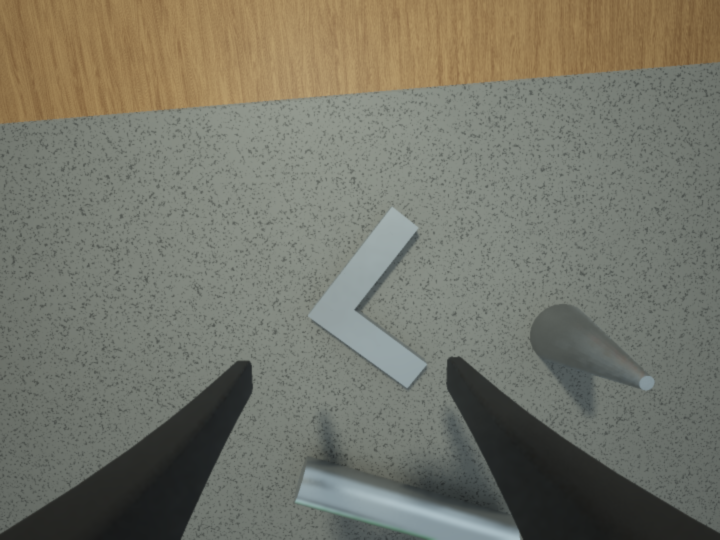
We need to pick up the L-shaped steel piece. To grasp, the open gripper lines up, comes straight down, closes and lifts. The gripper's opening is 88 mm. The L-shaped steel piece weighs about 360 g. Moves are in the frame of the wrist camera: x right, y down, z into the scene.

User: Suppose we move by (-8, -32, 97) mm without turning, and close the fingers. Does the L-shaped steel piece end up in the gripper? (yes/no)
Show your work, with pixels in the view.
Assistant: Open fingertips: (281, 291) and (403, 289)
Their height above the table: 16 mm
Way in: clear.
Between the pads: nothing. They close 5 mm short of it.
Answer: no

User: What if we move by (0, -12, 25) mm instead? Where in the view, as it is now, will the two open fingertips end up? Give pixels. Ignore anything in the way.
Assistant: (266, 338) and (435, 335)

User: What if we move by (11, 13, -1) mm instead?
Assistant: (275, 405) and (470, 401)

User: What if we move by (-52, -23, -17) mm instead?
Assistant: (112, 332) and (330, 328)

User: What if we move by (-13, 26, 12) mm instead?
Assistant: (233, 423) and (414, 419)

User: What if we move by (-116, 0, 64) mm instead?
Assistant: (96, 346) and (238, 344)

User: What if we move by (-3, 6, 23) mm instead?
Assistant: (259, 373) and (430, 370)

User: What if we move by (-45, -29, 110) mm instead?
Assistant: (235, 294) and (352, 292)
